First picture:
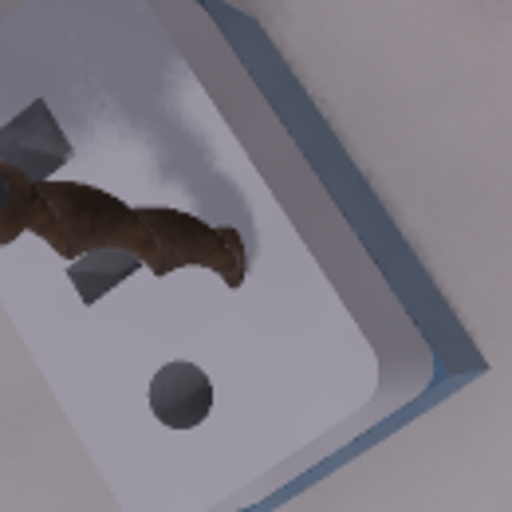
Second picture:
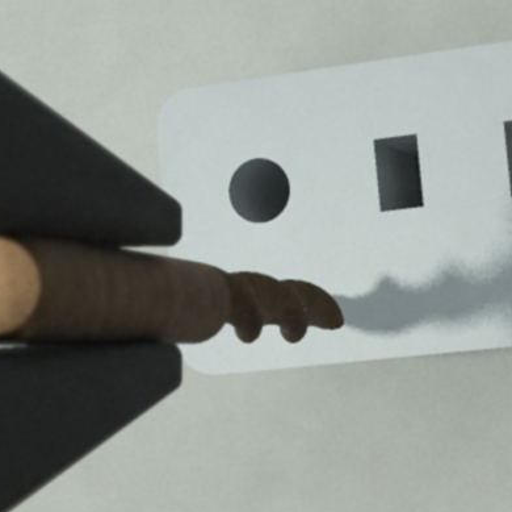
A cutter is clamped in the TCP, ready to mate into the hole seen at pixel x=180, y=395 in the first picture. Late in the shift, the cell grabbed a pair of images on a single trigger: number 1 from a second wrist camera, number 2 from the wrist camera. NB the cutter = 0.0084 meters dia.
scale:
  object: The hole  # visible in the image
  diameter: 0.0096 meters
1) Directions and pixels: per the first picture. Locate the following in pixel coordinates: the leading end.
(232, 258)

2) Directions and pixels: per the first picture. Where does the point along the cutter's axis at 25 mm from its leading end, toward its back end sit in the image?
(141, 237)

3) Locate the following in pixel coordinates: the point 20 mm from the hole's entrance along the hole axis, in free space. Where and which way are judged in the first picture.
(117, 402)

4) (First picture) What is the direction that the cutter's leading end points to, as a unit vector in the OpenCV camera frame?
[0.43, 0.13, 0.89]

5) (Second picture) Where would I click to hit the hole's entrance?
(259, 190)

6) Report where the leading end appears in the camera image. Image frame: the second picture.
(316, 313)

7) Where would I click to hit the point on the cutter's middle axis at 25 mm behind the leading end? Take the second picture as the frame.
(268, 309)

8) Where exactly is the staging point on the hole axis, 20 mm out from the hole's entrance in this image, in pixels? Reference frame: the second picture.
(206, 179)

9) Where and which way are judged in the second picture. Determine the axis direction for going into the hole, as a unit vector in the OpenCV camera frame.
[0.24, 0.00, 0.97]

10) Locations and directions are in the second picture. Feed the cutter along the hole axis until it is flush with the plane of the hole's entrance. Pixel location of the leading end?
(332, 312)

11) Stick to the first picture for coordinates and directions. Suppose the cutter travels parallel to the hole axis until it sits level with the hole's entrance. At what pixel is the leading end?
(252, 260)

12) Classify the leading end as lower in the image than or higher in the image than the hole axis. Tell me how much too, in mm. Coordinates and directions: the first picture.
18.2 mm higher

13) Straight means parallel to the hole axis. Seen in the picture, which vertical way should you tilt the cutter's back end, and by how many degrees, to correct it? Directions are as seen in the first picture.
Down, 3°

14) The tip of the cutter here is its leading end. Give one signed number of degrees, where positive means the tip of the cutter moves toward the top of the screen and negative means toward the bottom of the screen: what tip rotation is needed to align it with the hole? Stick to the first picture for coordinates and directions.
3

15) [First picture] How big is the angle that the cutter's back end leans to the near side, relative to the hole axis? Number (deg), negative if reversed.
-4

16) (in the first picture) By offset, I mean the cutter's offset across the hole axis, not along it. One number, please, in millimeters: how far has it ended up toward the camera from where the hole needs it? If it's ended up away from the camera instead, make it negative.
+10.5 mm

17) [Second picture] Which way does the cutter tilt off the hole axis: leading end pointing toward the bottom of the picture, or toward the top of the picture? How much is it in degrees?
2 degrees down

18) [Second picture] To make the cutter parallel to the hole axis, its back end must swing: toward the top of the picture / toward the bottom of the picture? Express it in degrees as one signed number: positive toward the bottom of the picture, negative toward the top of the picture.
2

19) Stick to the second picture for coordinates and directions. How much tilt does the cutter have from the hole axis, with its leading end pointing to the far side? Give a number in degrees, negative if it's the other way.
4

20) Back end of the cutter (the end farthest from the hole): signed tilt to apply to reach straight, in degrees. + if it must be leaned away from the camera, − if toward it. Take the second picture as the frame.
4°
